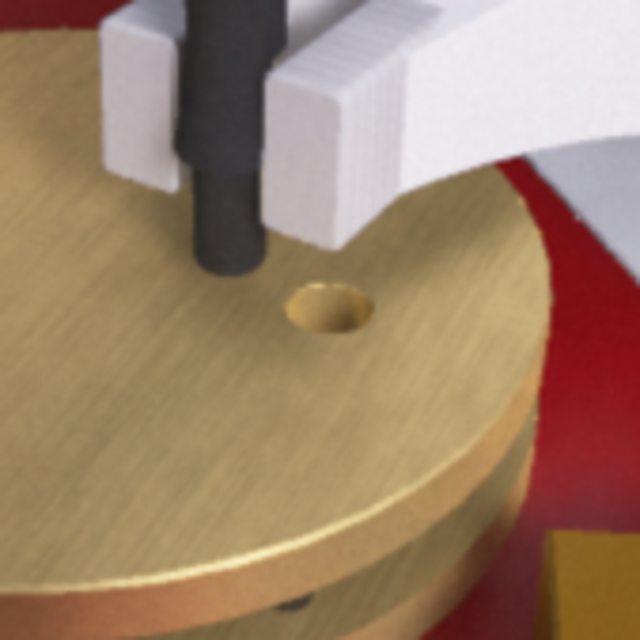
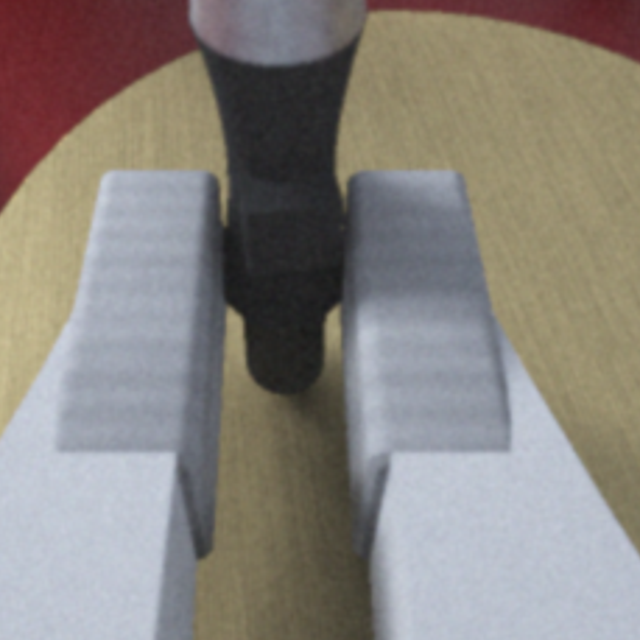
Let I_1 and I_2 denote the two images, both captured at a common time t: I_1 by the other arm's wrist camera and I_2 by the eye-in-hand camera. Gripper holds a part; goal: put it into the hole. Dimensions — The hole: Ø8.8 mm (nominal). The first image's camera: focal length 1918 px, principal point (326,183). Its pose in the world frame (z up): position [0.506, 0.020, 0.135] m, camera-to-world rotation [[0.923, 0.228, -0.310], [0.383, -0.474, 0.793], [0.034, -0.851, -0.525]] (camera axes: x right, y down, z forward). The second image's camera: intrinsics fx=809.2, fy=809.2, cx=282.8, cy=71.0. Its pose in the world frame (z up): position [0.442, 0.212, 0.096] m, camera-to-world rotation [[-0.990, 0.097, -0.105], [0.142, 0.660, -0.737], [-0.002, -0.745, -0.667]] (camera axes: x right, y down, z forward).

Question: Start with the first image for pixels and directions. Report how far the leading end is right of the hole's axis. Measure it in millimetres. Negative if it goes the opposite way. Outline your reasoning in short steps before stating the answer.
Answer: Leading end at (230,256), hole at (330,308)
Gap along the axis ≈ 1.7 mm
Pushed straight in, it lands at (230,269)
Its miss has a component of 101.3 px left
Scale that way ≈ 9.58 px/mm
Offset = 101.3 / 9.58 = 10.6 mm
So: -10.6

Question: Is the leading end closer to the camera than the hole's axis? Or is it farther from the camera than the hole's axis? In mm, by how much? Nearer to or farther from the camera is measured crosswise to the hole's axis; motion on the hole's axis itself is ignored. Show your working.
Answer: The first image: leading end at (230,256), hole at (330,308)
The second image: leading end at (285,359), hole at (159,366)
Let g be the gap along the axis, d the offset away from the first image's camera, and s the offset to the right in the first image
s ≈ -10.6 mm
In the first image it looks 5.0 mm out along the axis: 0.82 g + 0.58 d + 0.02 s = 5.0
In the second image it looks -2.5 mm out along the axis: 0.49 g - 0.85 d - 0.21 s = -2.5
Solving: g = 1.7 mm, d = 6.6 mm
So: 6.6 mm farther

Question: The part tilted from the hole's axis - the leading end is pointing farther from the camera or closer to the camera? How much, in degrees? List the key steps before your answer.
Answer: Leading end at (230,256)
20 mm back along its center line: (228,93)
If it were straight, that would be at (231,89)
The difference has a component of 4.0 px closer to the camera
At about 4.88 px/mm, that's 4.0 / 4.88 = 0.8 mm
Its rear end leans asin(0.8 / 20) = 2° that way, so its leading end points farther from the camera
So: 2 deg farther
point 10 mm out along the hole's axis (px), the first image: (333,226)
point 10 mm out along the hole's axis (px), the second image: (147,311)
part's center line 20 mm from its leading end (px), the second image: (282,226)
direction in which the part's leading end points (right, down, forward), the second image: [0.01, 0.77, 0.64]
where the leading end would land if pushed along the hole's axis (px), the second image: (285,368)

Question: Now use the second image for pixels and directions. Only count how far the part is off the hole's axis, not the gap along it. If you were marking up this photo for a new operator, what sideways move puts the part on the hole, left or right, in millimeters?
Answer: Left, 12.3 mm

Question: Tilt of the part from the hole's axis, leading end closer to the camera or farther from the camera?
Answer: closer

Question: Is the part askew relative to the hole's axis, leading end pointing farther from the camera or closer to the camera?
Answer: closer
